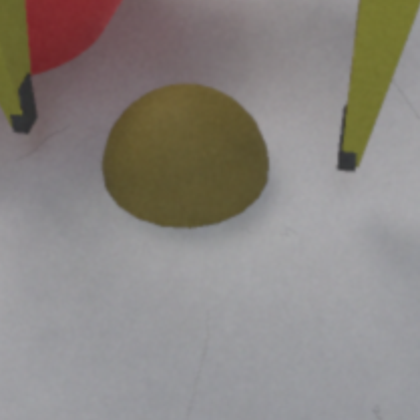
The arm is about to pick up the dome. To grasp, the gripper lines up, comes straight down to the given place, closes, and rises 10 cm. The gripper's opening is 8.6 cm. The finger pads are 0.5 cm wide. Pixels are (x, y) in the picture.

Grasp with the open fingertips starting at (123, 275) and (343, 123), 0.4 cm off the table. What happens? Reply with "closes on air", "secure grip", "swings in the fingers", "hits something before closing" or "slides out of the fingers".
slides out of the fingers
